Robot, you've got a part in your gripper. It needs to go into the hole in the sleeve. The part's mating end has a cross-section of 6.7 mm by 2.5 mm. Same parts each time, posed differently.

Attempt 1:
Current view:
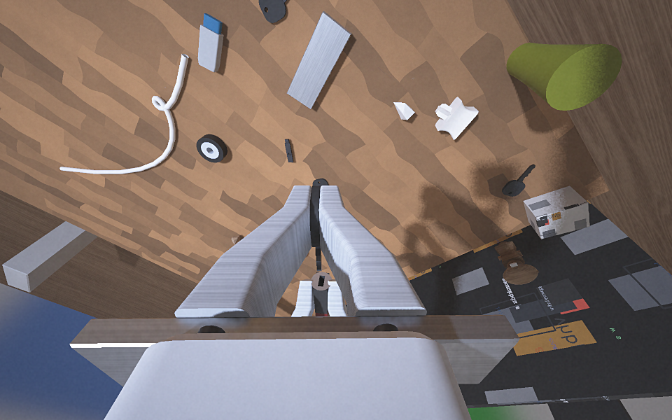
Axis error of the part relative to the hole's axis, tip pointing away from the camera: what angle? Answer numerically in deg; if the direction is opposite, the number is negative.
0

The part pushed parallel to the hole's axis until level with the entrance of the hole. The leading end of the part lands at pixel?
(320, 287)

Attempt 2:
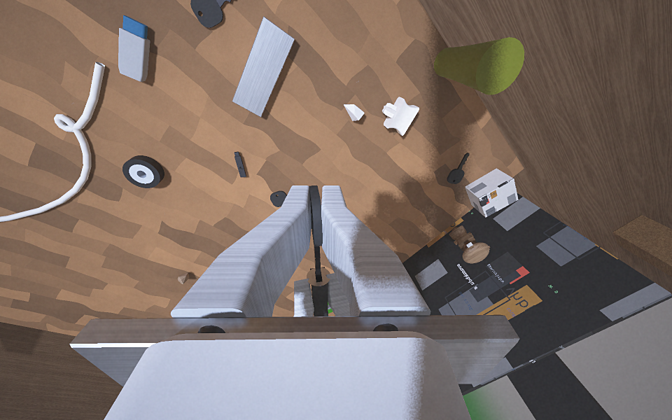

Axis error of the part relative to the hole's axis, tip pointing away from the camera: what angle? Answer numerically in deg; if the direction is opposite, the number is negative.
0

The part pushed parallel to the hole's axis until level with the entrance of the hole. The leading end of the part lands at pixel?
(318, 276)

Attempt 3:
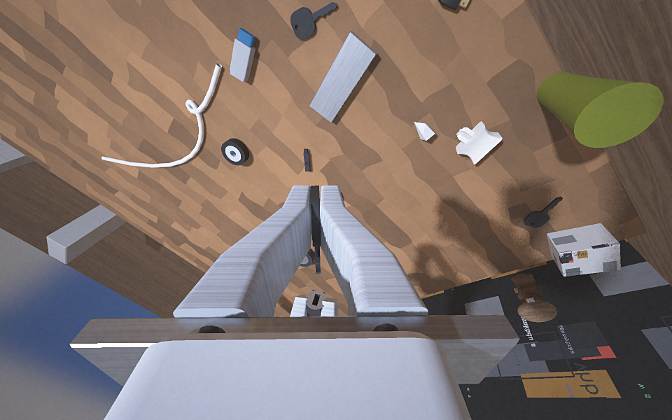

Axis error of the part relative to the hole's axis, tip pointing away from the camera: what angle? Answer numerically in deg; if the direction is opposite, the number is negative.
-2

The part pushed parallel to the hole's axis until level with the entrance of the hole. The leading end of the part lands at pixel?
(318, 300)

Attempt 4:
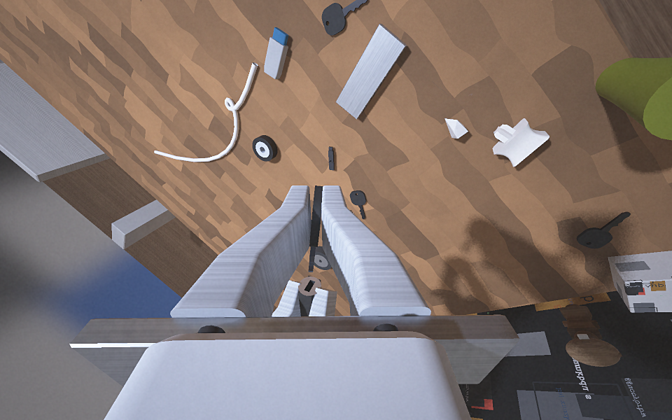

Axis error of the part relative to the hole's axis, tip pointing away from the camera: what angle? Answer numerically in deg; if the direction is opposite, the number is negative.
+4

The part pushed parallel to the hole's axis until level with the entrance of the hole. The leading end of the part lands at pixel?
(311, 284)

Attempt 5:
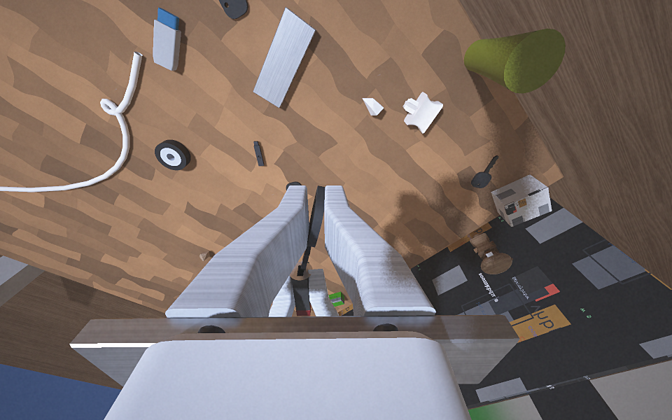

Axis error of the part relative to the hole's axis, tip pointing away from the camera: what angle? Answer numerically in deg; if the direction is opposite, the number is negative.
+6

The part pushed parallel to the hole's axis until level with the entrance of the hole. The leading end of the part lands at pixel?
(303, 269)

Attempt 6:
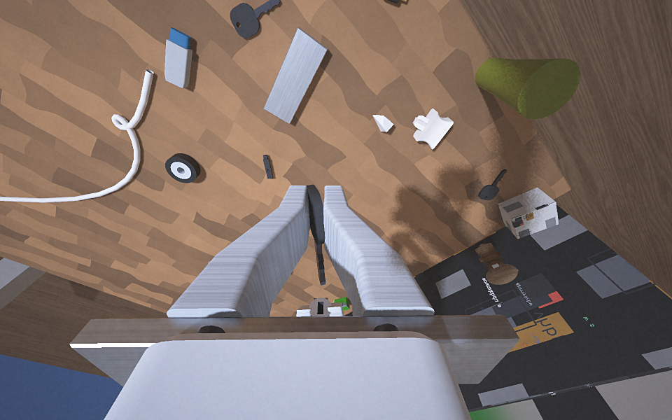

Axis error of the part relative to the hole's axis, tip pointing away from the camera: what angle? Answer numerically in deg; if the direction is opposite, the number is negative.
-13

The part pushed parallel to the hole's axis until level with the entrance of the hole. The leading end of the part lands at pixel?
(323, 308)

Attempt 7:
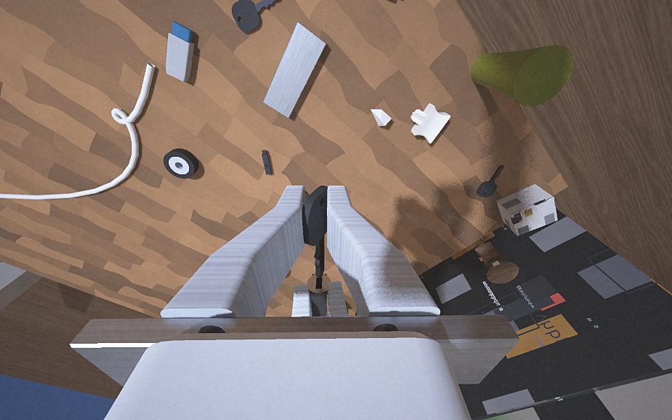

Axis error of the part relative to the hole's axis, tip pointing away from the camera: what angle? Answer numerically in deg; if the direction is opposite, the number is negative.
-2

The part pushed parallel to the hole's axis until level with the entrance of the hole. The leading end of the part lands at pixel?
(319, 283)

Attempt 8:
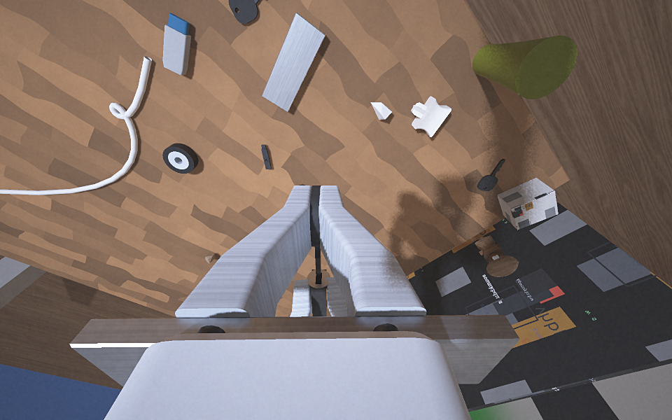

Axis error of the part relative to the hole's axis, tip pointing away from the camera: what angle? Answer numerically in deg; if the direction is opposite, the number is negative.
0

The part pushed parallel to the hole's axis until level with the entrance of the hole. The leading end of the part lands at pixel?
(318, 278)
